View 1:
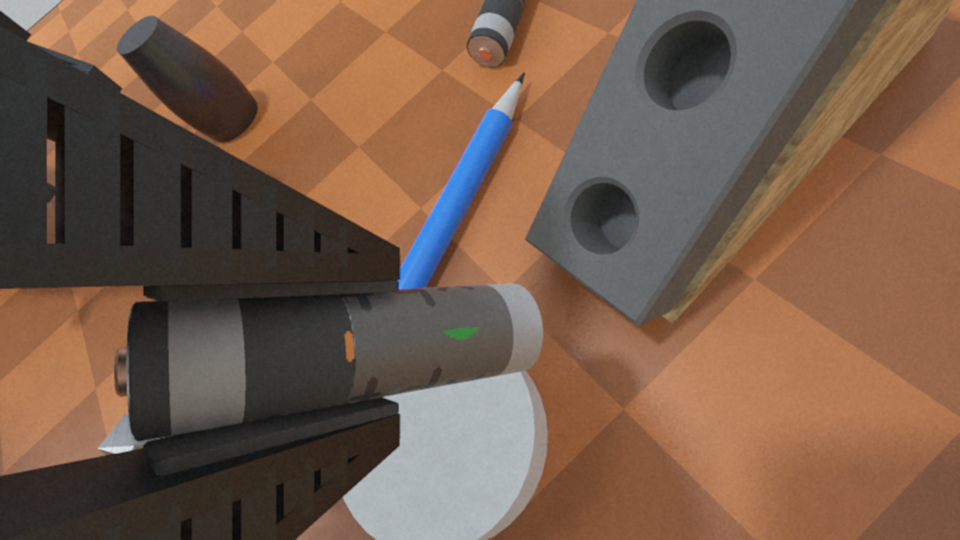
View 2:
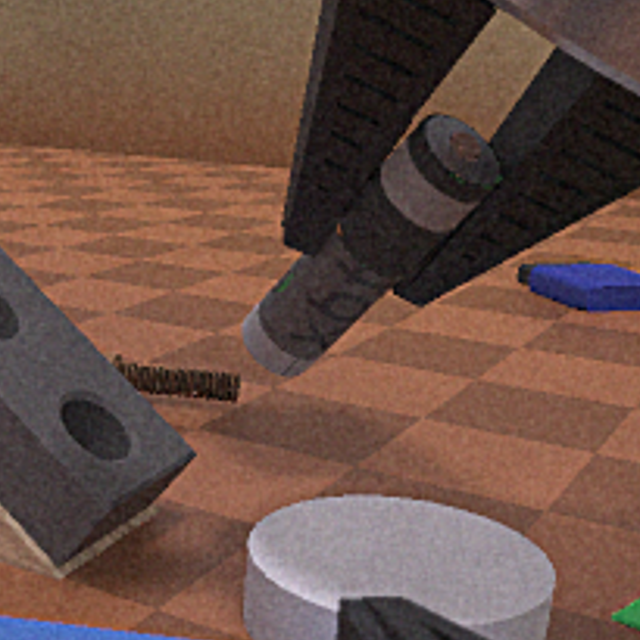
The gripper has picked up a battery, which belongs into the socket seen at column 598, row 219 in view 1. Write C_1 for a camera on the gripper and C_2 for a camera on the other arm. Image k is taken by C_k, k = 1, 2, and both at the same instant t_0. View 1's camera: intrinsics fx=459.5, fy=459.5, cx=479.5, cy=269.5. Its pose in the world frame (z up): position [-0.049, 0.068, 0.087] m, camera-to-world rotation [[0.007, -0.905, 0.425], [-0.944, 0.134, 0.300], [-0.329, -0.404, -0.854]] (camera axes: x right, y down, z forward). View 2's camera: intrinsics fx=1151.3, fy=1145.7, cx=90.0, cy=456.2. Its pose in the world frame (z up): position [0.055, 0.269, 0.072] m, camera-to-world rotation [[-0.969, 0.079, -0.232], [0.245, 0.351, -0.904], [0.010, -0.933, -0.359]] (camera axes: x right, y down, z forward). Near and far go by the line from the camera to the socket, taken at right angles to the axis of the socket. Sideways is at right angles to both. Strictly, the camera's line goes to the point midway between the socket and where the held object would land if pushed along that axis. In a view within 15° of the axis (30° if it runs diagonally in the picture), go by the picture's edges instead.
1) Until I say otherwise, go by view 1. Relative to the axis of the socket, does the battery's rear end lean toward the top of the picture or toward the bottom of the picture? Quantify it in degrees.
7° up
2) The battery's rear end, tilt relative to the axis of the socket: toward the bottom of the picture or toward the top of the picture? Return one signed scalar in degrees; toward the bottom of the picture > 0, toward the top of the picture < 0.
-7
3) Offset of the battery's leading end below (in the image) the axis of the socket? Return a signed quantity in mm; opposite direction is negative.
+16.7
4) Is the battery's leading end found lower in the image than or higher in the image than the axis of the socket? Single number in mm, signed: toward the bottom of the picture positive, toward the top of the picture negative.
+16.7
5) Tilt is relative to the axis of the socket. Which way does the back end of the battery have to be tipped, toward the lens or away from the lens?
Toward the lens
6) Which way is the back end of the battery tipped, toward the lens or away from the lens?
Away from the lens
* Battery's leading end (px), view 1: [515, 327]
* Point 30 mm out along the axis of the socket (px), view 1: [510, 225]
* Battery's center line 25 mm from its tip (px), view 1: [366, 344]
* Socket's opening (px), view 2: [99, 425]
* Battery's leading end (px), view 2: [275, 344]
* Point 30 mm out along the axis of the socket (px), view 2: [190, 314]
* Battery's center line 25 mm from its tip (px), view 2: [359, 257]
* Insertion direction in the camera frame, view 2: [-0.52, 0.62, 0.59]
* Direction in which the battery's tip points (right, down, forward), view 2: [-0.41, 0.48, 0.77]
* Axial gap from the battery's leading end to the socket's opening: 32.3 mm
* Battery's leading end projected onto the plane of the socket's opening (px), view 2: [173, 457]
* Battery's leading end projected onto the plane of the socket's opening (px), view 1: [609, 296]
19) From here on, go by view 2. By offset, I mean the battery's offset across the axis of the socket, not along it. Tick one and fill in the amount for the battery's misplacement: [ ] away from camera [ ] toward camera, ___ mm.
Away from camera, 8.0 mm
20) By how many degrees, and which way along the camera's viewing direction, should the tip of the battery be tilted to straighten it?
15° toward the camera
